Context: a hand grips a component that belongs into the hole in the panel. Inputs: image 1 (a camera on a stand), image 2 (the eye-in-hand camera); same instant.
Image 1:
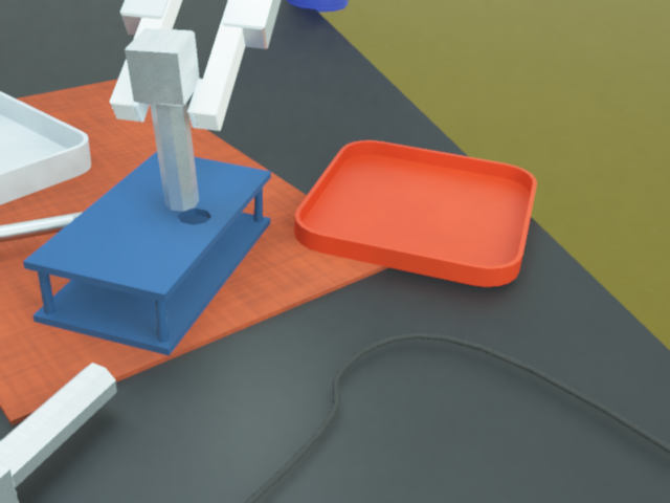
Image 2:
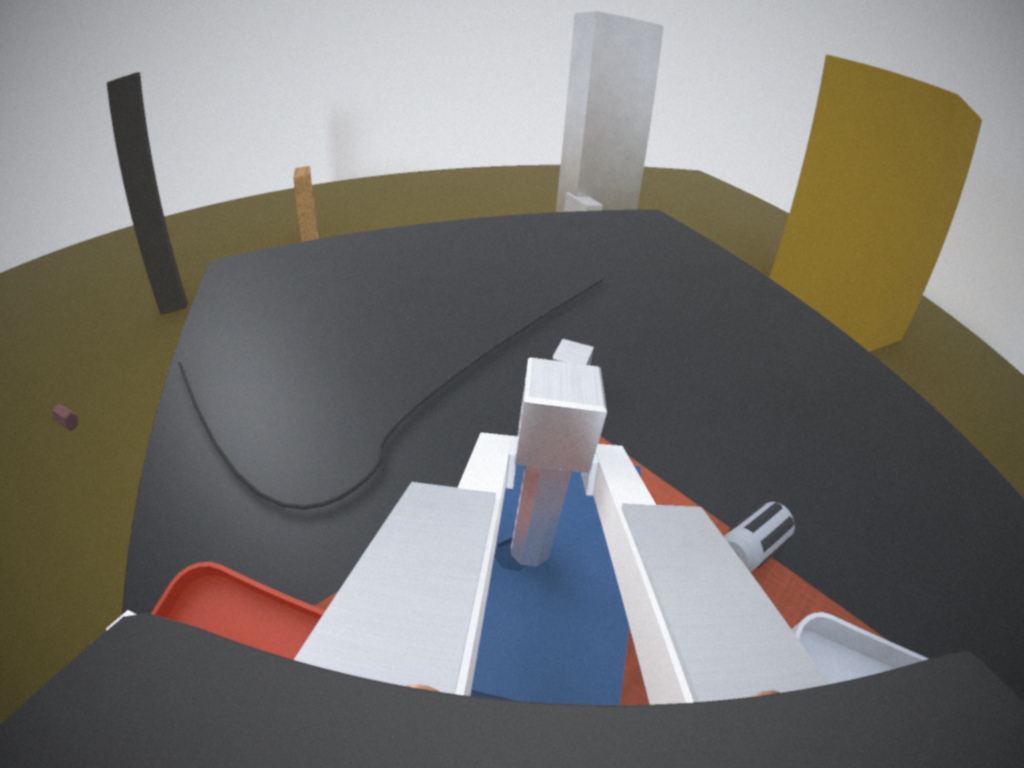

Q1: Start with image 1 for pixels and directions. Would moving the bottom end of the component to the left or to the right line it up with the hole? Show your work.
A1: Leading end at (182, 202), hole at (194, 216)
Gap along the axis ≈ 6.7 mm
Pushed straight in, it lands at (182, 213)
Its miss has a component of 11.5 px to the left
Scale that way ≈ 2.01 px/mm
Offset = 11.5 / 2.01 = 5.7 mm
Answer: Right
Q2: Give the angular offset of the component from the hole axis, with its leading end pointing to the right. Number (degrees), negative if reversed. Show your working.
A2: Leading end at (182, 202)
50 mm back along its center line: (169, 111)
If it were straight, that would be at (177, 108)
The difference has a component of 7.4 px to the left
At about 2.18 px/mm, that's 7.4 / 2.18 = 3.4 mm
Its top leans asin(3.4 / 50) = 4° that way, so its leading end points to the right
Answer: 4
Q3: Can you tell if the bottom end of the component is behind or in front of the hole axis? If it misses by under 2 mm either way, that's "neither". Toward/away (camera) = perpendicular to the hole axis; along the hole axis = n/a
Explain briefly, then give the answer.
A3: Image 1: leading end at (182, 202), hole at (194, 216)
Image 2: leading end at (529, 550), hole at (513, 554)
Let g be the gap along the axis, d the offset away from image 1's camera, and s the offset to the right in image 1
s ≈ -5.7 mm
In image 1 it looks 7.4 mm out along the axis: 0.87 g + 0.5 d = 7.4
In image 2 it looks 2.3 mm out along the axis: 0.51 g - 0.81 d - 0.29 s = 2.3
Solving: g = 6.6 mm, d = 3.3 mm
Answer: Behind
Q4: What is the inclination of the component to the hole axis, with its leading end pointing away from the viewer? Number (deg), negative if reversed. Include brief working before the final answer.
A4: If it were straight, the component would be seen about 61° from end-on
It's seen about 57° from end-on
Its top leans 61 - 57 = 4° toward the viewer, so its leading end points away from the viewer
Answer: 4
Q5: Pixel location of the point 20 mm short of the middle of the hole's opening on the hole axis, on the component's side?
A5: (192, 181)
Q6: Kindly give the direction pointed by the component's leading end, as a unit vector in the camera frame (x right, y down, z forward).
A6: [0.00, 0.80, 0.60]
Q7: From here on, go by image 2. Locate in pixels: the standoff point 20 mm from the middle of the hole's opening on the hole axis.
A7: (516, 529)
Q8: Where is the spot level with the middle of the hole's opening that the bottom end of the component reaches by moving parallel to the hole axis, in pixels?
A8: (528, 558)
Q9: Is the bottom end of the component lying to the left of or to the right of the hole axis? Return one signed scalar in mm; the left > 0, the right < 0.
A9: -6.5
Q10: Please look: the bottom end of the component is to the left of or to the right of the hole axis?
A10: Right
